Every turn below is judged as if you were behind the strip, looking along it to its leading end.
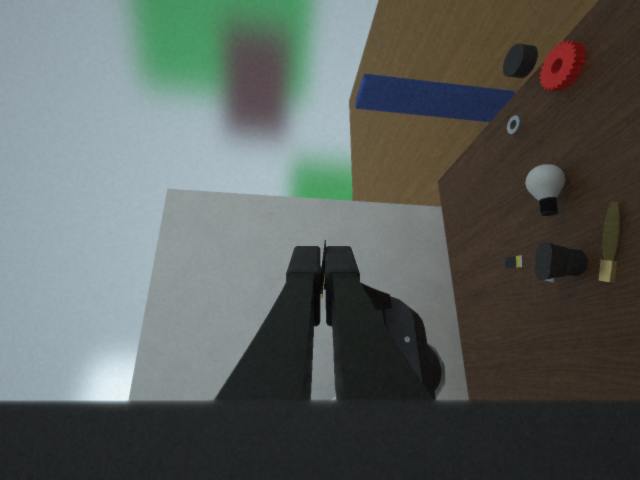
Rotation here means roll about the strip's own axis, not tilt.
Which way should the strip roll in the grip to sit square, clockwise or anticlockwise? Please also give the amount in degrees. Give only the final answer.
Anticlockwise, 7 deg

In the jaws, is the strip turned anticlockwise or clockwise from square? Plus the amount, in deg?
Clockwise, 7 deg
